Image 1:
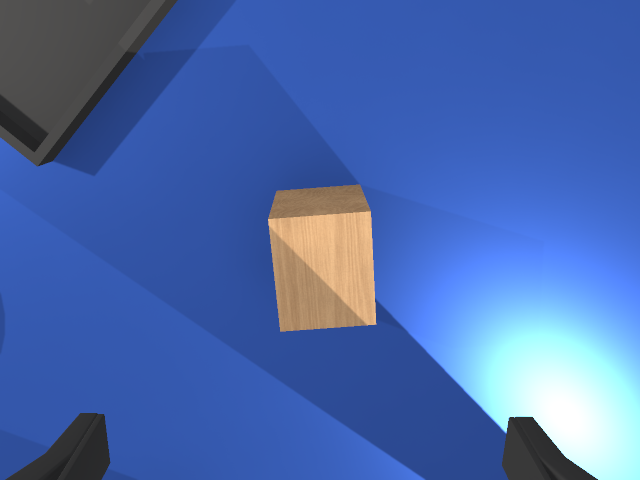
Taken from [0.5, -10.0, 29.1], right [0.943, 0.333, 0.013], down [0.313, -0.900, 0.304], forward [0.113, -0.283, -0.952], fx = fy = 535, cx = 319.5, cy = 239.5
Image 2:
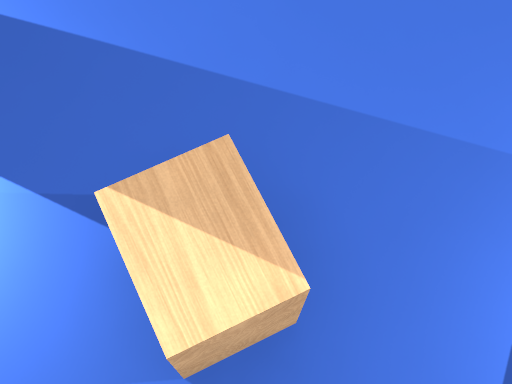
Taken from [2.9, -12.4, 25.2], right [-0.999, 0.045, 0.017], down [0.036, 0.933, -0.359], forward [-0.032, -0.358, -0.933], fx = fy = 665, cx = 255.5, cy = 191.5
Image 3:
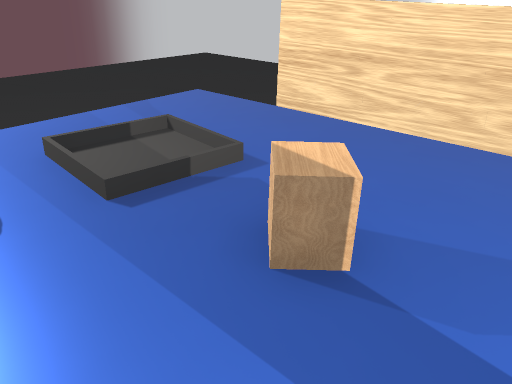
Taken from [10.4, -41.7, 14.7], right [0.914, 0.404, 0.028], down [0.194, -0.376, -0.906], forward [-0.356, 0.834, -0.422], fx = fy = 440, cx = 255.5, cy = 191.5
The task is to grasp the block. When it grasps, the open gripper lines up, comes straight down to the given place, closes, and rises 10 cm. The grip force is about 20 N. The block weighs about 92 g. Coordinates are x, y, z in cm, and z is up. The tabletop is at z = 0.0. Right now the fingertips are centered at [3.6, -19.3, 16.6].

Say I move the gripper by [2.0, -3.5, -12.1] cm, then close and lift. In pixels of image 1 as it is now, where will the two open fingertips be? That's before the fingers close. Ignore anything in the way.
[217, 348] and [430, 350]

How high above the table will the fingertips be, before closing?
4.5 cm

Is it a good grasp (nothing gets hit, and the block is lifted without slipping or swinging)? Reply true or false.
false
